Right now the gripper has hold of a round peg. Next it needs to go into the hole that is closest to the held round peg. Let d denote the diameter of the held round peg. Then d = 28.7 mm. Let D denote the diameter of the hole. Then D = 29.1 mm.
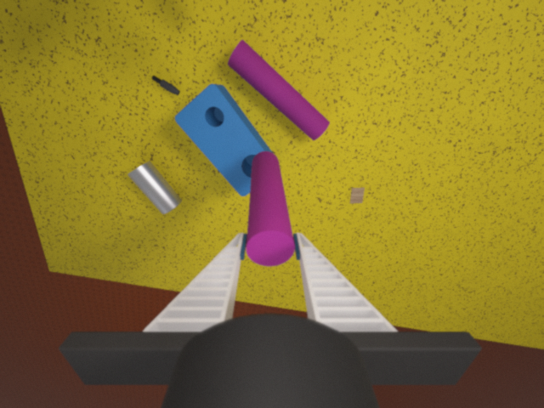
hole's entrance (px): (253, 166)
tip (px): (265, 164)
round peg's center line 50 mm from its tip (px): (266, 186)
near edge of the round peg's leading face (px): (267, 151)
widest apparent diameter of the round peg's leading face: 27 px
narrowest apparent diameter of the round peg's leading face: 25 px
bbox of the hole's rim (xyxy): [241, 154, 266, 178]
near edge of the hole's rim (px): (255, 154)
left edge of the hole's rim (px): (241, 164)
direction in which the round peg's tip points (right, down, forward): [-0.04, -0.55, 0.84]

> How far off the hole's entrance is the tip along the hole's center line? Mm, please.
Unclear from this far: probably 10 to 38 mm. A closer look would settle it.
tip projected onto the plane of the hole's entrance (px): (265, 158)
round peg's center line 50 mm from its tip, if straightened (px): (264, 181)

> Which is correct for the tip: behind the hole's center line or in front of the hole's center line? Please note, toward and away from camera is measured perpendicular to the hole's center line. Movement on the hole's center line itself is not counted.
in front

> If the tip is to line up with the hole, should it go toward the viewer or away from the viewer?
away

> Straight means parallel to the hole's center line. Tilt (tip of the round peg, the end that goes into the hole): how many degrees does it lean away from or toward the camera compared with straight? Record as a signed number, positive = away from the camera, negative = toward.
-5°

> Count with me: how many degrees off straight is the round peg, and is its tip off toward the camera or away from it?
5 degrees, toward the camera.

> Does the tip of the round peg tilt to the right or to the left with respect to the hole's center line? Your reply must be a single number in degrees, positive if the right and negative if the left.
-3

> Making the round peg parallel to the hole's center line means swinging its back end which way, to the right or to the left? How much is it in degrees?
left, 3°
